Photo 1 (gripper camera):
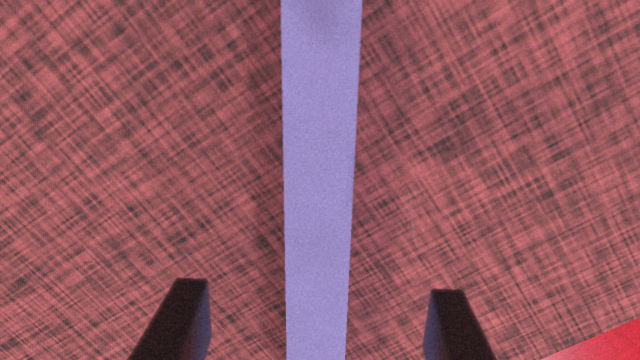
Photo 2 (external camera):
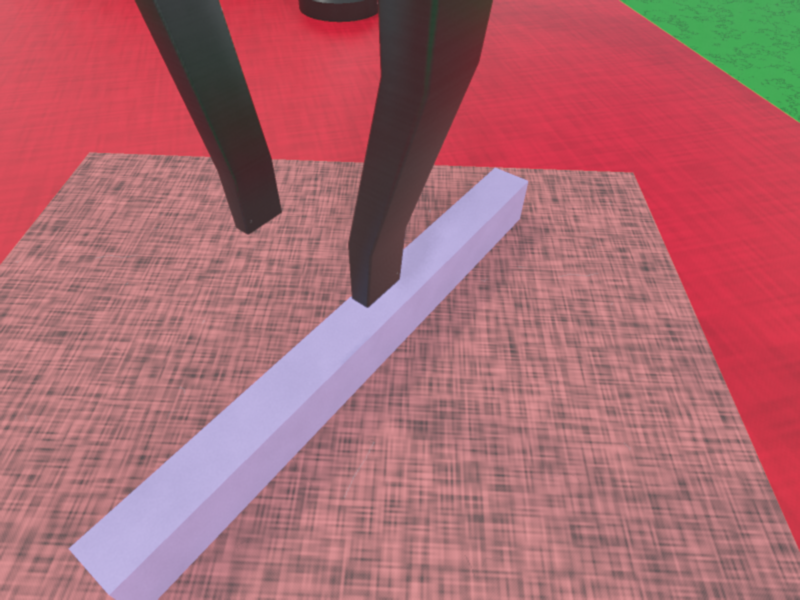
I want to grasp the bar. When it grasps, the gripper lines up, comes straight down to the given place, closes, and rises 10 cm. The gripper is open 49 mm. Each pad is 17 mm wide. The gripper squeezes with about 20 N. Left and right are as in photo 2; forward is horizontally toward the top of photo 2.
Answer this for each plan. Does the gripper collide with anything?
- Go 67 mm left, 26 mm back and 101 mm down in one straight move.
Yes.
